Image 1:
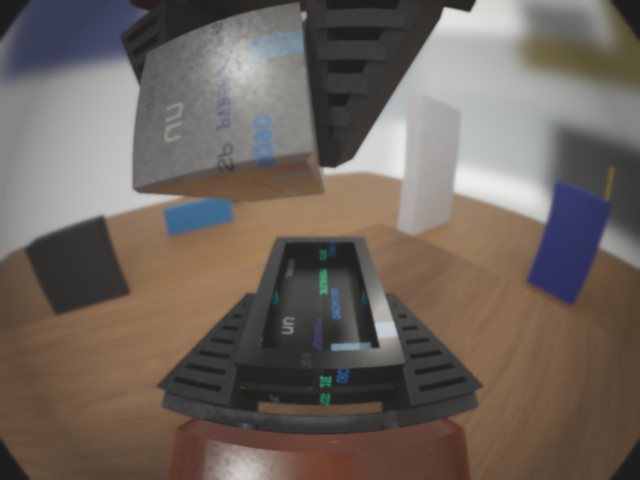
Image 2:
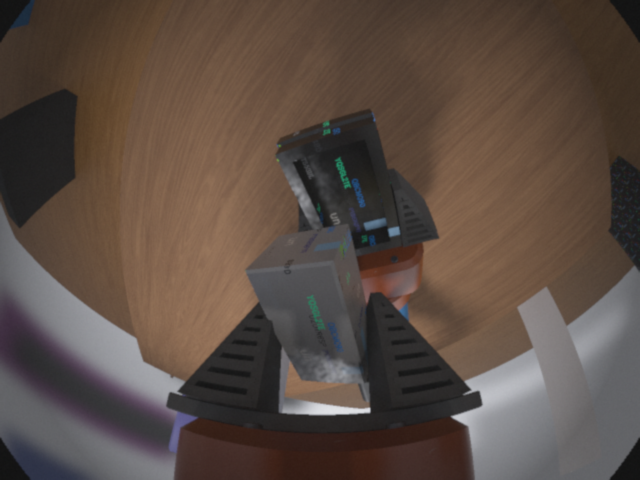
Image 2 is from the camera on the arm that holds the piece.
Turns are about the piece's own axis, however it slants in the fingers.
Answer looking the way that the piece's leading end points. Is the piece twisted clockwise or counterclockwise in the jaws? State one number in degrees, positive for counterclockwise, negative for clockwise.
15

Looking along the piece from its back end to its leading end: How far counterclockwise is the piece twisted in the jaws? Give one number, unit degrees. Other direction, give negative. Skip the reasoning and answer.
15

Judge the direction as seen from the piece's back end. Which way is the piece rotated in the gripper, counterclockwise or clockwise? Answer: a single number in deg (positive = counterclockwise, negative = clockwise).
15
